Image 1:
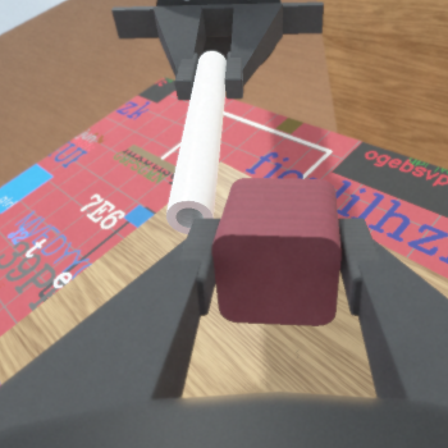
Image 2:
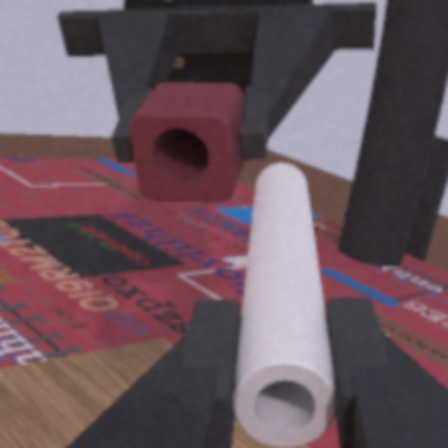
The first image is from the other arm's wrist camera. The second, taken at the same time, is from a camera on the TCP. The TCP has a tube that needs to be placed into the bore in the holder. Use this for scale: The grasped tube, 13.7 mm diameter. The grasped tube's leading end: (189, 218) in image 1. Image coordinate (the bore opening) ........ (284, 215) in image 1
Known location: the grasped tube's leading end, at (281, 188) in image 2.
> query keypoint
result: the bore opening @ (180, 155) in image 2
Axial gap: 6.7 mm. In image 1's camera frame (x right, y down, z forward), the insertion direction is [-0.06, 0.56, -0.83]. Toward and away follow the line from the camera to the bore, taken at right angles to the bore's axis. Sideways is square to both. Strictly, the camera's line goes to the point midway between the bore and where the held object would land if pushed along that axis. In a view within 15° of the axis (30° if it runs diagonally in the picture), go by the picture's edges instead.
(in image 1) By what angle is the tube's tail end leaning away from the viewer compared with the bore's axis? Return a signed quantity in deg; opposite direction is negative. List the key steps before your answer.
Leading end at (189, 218)
50 mm back along its center line: (203, 128)
If it were straight, that would be at (219, 149)
The difference has a component of 16.8 px toward the viewer
At about 2.4 px/mm, that's 16.8 / 2.4 = 7.0 mm
Its tail end leans asin(7.0 / 50) = 8° that way, so its leading end points away from the viewer
Answer: -8
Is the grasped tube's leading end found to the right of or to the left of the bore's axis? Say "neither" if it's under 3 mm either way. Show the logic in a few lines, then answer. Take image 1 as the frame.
Leading end at (189, 218), bore at (284, 215)
Gap along the axis ≈ 6.7 mm
Pushed straight in, it lands at (184, 230)
Its miss has a component of 91.9 px to the left
Scale that way ≈ 3.63 px/mm
Offset = 91.9 / 3.63 = 25.3 mm
Answer: Left
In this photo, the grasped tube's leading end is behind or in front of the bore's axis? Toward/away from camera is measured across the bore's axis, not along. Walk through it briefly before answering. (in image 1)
Image 1: leading end at (189, 218), bore at (284, 215)
Image 2: leading end at (281, 188), bore at (180, 155)
Let g be the gap along the axis, d the offset away from image 1's camera, and s the offset to the right in image 1
s ≈ -25.3 mm
In image 1 it looks -3.7 mm out along the axis: 0.53 g - 0.83 d - 0.17 s = -3.7
In image 2 it looks -5.5 mm out along the axis: 0.45 g + 0.6 d + 0.66 s = -5.5
Solving: g = 6.5 mm, d = 13.8 mm
Answer: Behind
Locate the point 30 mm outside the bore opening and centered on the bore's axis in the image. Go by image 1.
(289, 166)
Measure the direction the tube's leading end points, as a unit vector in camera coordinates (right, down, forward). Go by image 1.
[0.04, 0.70, -0.72]
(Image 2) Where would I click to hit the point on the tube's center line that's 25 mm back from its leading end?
(281, 217)
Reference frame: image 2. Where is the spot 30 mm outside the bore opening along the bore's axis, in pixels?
(153, 205)
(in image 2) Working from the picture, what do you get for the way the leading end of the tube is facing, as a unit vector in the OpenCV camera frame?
[0.00, -0.42, 0.91]
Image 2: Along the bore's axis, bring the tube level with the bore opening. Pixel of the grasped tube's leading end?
(283, 177)
